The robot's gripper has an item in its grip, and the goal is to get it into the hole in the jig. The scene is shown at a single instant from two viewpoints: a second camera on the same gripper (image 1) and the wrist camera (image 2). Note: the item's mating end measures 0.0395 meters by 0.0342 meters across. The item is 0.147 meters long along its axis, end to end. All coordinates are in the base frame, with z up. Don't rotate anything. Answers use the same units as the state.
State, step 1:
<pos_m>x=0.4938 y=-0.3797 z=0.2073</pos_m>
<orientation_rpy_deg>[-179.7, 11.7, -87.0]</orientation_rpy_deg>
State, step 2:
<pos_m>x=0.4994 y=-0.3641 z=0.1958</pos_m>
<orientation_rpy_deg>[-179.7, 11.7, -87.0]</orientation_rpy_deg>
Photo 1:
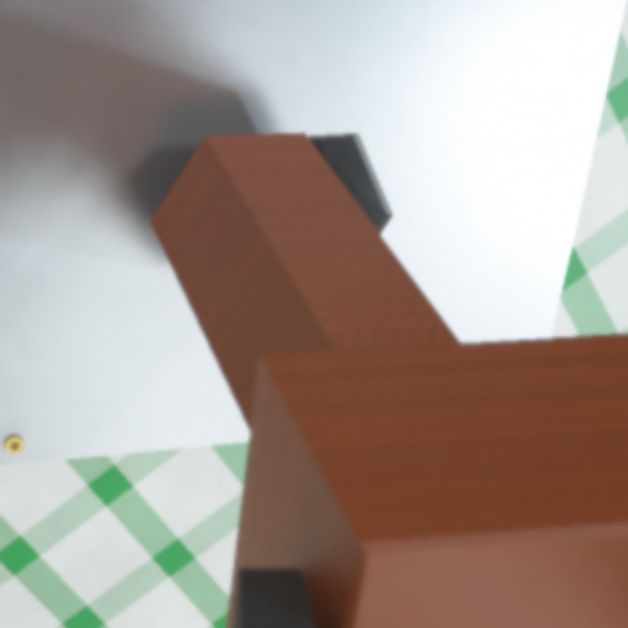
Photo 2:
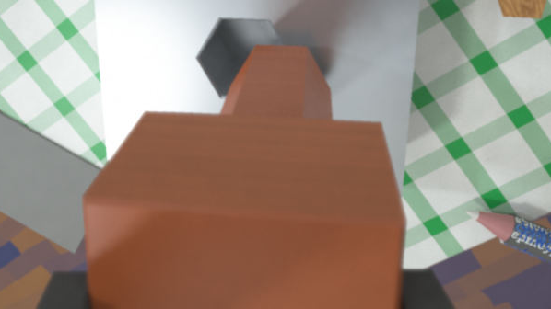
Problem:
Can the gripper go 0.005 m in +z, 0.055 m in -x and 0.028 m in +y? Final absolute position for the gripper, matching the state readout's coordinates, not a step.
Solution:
x=0.4444 y=-0.3361 z=0.2008
